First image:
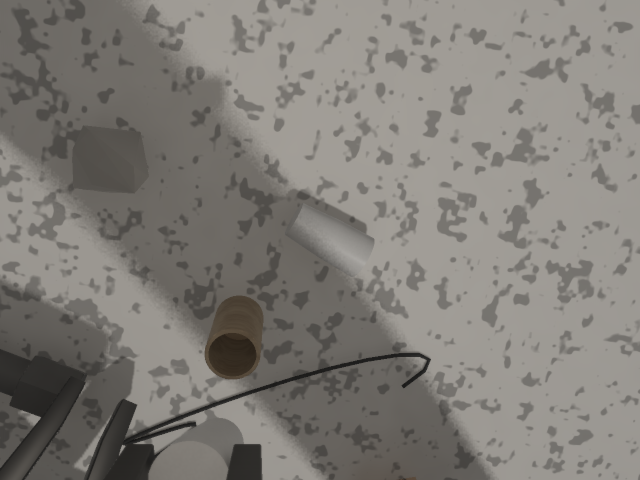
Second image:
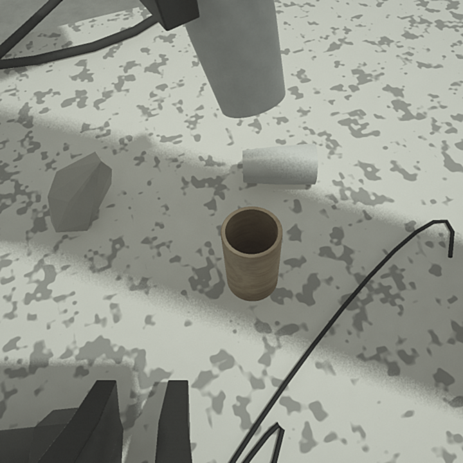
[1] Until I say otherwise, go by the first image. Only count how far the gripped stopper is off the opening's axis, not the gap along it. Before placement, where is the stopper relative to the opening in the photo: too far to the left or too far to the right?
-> It's too far to the right.
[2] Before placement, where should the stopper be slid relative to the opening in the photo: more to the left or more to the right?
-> It should be slid more to the left.
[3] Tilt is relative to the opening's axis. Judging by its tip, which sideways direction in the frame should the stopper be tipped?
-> Left
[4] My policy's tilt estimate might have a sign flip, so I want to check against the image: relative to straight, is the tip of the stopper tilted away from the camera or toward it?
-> The tip is tilted away from the camera.
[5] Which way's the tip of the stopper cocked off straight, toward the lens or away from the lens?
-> Away
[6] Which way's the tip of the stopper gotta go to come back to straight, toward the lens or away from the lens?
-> Toward
